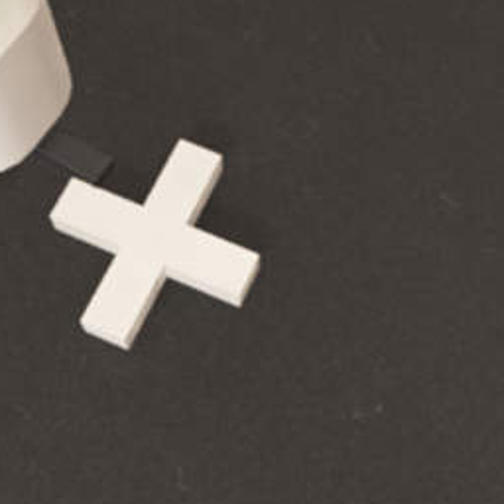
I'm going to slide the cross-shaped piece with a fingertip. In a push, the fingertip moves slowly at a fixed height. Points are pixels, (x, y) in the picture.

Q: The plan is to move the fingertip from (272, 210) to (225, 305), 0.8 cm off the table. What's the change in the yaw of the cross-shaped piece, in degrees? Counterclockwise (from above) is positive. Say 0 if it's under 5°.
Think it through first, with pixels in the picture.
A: In the picture, it goes mostly down.
The center of mass is at (155, 241).
The push's line passes right of the center of mass.
Pushing down, right of the center of mass, turns it clockwise.
Answer: -31
